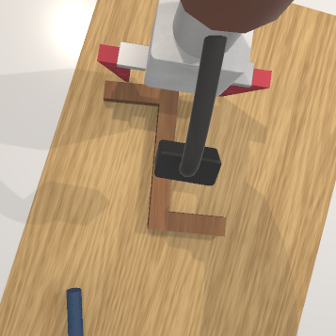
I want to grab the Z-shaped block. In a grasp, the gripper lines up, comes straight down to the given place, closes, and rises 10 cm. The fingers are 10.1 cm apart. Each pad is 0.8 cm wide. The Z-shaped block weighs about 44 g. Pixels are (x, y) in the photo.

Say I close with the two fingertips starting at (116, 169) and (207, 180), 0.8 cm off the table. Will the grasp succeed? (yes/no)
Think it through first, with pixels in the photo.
Way in: clear.
The fingers overlap it by 0.5 cm from their tips.
Width at the pads: 1.9 cm
Once gripped, the pads press on it head-on.
Weight: about 44 g
Center of mass: (163, 157), 1.9 cm horizontally from the middle of where it's gripped
The pads can hold that.
Answer: yes
